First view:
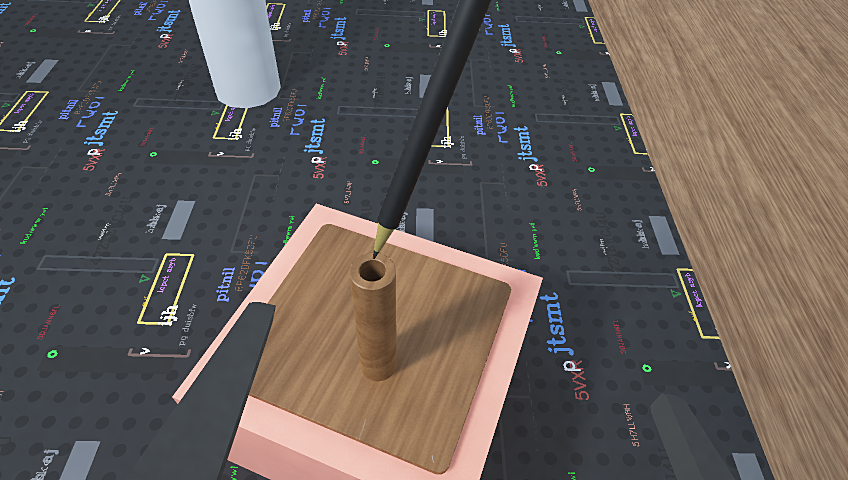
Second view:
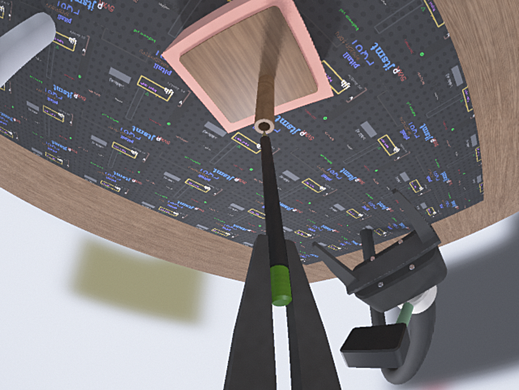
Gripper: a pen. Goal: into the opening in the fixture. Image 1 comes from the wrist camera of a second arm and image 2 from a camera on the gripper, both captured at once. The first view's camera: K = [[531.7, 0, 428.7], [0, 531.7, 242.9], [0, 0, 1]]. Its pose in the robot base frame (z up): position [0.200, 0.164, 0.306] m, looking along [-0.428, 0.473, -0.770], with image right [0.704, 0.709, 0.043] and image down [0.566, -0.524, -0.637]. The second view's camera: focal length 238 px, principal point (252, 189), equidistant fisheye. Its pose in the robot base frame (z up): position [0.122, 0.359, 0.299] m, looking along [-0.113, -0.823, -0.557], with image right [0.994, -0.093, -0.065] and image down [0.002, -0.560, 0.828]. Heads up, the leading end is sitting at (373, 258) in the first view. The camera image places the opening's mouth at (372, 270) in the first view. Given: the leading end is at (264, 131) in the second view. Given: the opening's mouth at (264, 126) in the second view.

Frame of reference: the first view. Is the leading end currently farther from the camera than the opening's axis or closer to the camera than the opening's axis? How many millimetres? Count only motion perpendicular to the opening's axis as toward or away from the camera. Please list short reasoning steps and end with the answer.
The first view: leading end at (373, 258), opening at (372, 270)
The second view: leading end at (264, 131), opening at (264, 126)
Let g be the gap along the axis, d the offset away from the first view's camera, and s the offset to the right in the first view
s ≈ 0.7 mm
In the first view it looks 4.0 mm out along the axis: 0.6 g + 0.8 d = 4.0
In the second view it looks 3.5 mm out along the axis: 0.66 g - 0.41 d - 0.63 s = 3.5
Solving: g = 6.2 mm, d = 0.4 mm
Answer: 0.4 mm farther

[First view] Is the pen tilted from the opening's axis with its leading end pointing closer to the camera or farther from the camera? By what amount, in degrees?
8° closer

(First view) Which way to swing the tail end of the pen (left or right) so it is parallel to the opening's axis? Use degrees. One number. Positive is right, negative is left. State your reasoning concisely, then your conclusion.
Leading end at (373, 258)
50 mm back along its center line: (421, 136)
If it were straight, that would be at (366, 145)
The difference has a component of 56.6 px right
At about 3.57 px/mm, that's 56.6 / 3.57 = 15.9 mm
Its tail end leans asin(15.9 / 50) = 19° that way, so its leading end points left
Answer: -19
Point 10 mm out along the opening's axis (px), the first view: (371, 252)
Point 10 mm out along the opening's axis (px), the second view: (263, 135)
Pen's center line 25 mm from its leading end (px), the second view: (265, 145)
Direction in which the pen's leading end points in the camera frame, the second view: [0.00, -0.59, 0.81]
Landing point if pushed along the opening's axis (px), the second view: (264, 126)
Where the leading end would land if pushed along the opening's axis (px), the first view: (374, 269)

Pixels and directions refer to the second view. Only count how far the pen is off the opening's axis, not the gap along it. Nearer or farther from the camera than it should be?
nearer

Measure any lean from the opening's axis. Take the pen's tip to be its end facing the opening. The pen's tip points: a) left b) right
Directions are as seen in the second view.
a

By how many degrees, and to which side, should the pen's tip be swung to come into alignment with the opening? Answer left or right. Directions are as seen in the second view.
4 degrees, right
